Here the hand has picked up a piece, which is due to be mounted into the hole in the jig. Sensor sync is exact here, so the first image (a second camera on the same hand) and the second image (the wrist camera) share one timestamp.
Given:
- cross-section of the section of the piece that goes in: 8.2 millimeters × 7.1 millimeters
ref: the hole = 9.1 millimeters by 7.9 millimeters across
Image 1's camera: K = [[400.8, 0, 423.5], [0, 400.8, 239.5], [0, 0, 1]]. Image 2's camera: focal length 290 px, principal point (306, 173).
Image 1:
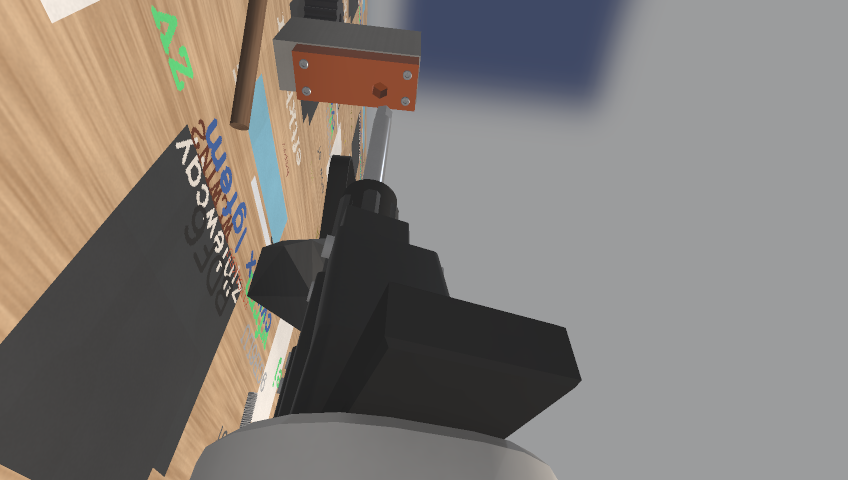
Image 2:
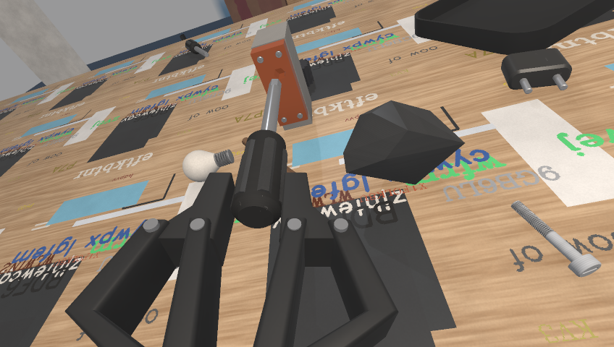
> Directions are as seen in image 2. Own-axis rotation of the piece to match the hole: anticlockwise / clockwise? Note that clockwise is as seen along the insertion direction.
anticlockwise

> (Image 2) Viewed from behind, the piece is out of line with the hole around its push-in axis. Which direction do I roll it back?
Counterclockwise

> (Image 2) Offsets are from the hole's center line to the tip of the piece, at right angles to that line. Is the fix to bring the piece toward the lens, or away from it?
Away from the lens, 3.6 mm.

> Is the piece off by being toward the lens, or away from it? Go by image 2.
Toward the lens, 3.6 mm.

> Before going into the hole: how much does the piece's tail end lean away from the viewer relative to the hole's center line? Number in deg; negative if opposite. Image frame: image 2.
0

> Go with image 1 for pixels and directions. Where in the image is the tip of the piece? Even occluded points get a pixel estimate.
(384, 112)

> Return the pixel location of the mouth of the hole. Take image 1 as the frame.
(379, 90)

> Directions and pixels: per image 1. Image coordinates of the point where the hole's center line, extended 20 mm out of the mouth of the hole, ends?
(376, 107)

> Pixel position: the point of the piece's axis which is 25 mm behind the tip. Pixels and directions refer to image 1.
(379, 138)

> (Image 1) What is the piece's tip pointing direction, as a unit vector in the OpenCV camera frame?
[0.00, -0.69, 0.72]

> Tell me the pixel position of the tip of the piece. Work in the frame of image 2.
(275, 83)

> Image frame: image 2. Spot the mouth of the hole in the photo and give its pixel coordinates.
(279, 73)

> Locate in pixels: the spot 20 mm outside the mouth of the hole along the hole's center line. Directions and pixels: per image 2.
(278, 86)

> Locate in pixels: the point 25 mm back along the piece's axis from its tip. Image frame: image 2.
(272, 101)

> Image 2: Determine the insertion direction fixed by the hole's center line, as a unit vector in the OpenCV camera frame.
[-0.01, -0.68, 0.74]

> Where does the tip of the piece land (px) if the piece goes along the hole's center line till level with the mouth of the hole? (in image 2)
(277, 68)

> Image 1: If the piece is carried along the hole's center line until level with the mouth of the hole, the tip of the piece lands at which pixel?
(387, 91)
